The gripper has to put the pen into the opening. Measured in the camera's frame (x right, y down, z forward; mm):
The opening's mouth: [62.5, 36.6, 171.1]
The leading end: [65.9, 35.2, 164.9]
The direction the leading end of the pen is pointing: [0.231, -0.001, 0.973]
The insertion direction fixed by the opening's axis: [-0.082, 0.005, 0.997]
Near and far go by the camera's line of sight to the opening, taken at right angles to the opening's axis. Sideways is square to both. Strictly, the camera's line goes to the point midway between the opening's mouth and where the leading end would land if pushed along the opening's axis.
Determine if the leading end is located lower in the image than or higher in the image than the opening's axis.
higher

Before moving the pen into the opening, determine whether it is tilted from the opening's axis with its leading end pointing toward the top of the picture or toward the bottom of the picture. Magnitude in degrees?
up, 8°

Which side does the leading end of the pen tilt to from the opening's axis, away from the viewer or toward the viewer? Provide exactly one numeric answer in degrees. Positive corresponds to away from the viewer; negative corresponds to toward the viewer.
16
